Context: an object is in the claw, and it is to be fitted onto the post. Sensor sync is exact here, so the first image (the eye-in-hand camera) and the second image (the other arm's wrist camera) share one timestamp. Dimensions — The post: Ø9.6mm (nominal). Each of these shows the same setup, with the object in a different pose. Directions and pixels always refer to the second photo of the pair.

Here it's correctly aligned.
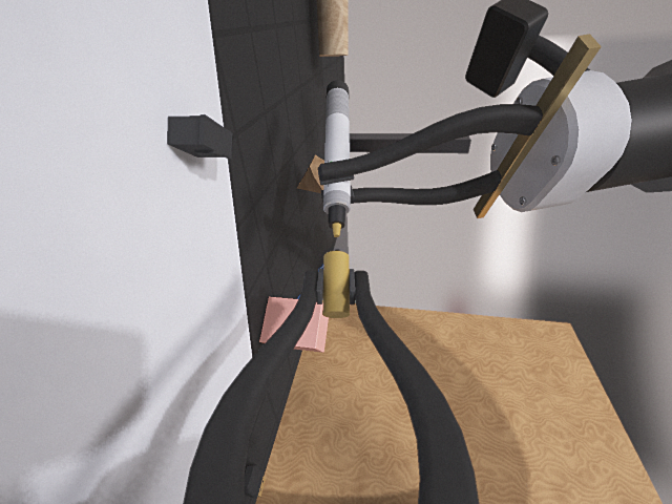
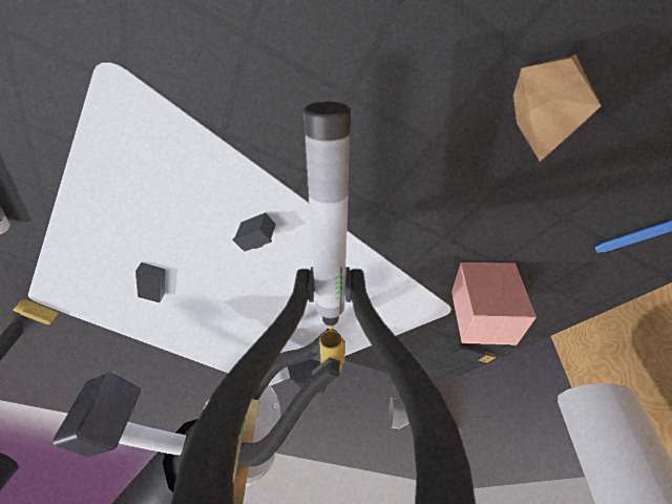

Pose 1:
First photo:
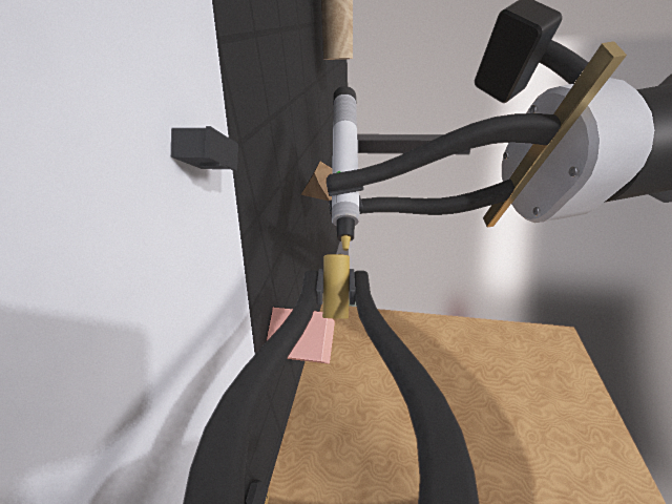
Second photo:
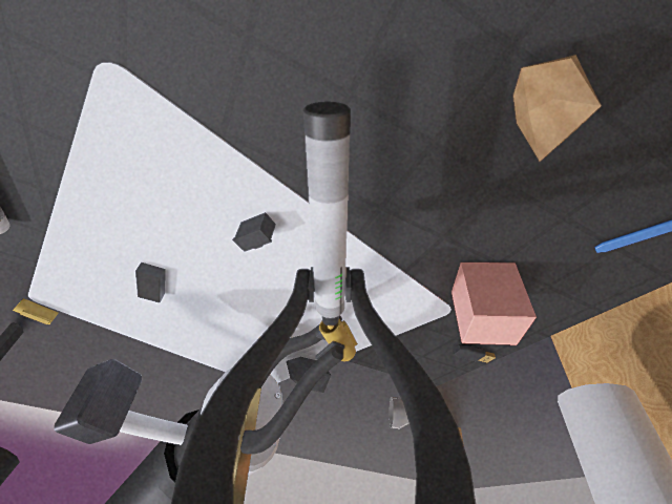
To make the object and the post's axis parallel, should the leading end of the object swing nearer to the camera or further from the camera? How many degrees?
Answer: Further, 1 degree

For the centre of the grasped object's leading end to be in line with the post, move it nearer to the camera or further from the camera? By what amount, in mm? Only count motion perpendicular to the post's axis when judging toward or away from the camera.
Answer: Nearer, 4.4 mm

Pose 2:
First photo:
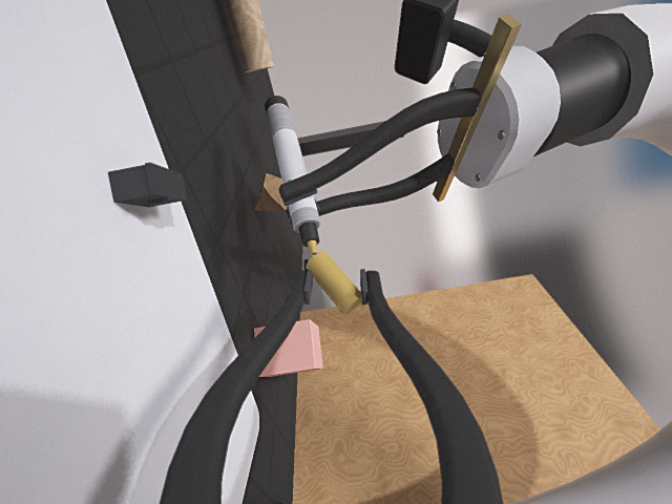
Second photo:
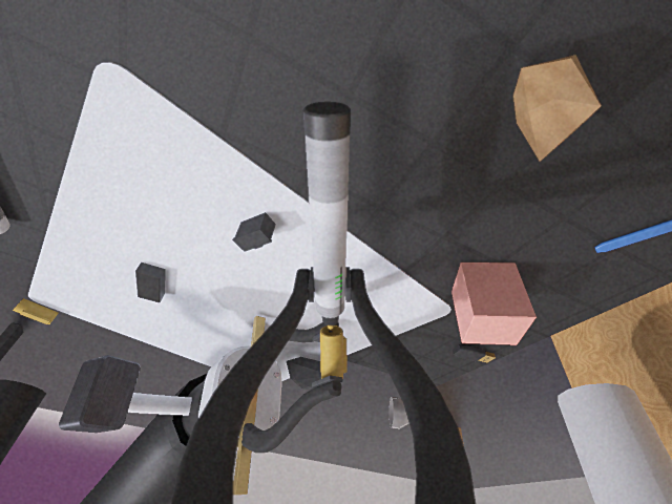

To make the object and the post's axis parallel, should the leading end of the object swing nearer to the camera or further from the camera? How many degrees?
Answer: Nearer, 24 degrees
